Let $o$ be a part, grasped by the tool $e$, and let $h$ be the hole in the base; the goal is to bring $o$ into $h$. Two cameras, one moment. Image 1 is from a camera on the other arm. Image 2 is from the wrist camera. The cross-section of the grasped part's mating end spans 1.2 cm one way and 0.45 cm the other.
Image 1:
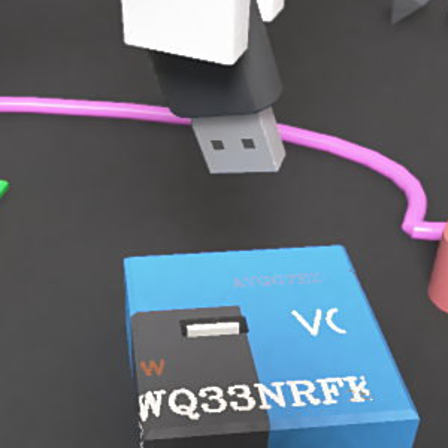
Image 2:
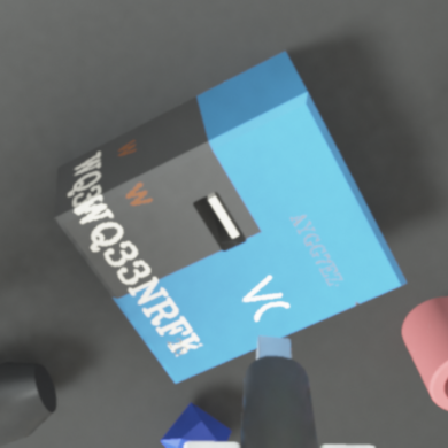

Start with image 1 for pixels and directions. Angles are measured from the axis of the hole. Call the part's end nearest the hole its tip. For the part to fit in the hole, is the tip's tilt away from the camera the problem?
Yes
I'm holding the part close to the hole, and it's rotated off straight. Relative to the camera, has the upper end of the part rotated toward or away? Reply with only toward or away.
toward
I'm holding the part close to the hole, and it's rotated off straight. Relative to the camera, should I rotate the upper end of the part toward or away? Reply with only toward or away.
away
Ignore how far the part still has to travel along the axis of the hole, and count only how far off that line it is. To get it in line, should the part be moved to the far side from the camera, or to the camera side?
To the camera side, 1.6 mm.
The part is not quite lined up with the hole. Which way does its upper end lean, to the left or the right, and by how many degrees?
To the left, 20°
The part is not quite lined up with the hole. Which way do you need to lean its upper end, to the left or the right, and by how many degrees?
To the right, 20°
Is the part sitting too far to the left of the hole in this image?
No
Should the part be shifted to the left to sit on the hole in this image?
Yes
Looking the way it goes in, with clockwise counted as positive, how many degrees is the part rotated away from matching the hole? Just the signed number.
+31
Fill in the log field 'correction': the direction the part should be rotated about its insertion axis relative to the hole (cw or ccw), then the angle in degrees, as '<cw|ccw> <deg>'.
ccw 31
